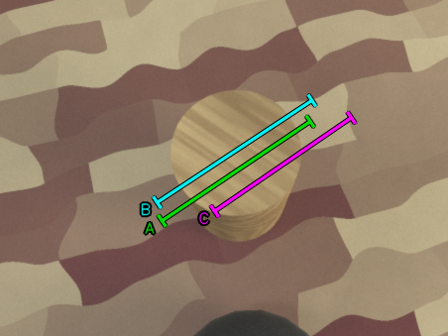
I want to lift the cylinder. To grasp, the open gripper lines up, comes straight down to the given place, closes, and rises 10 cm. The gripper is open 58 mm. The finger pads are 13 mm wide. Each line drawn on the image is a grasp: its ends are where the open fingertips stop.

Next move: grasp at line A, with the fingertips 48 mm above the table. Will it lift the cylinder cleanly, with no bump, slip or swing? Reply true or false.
true
